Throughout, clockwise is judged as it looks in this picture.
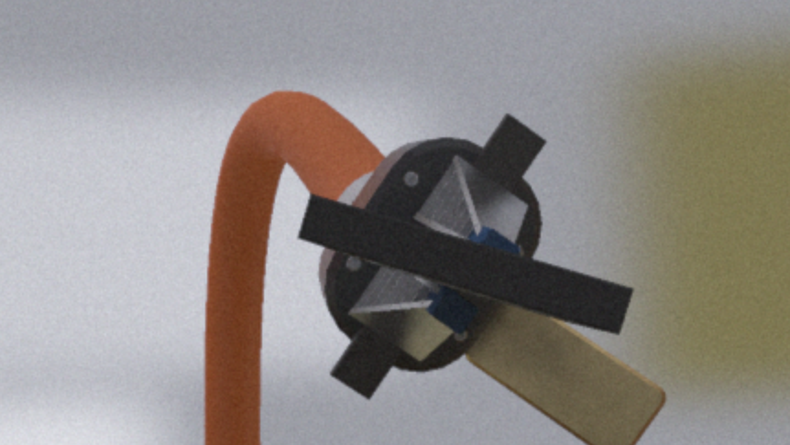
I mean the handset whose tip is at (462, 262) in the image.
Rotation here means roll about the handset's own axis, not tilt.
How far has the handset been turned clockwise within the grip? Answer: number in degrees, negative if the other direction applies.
-17

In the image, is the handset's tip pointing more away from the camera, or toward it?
toward

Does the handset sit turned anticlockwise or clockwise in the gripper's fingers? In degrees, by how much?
anticlockwise, 17°
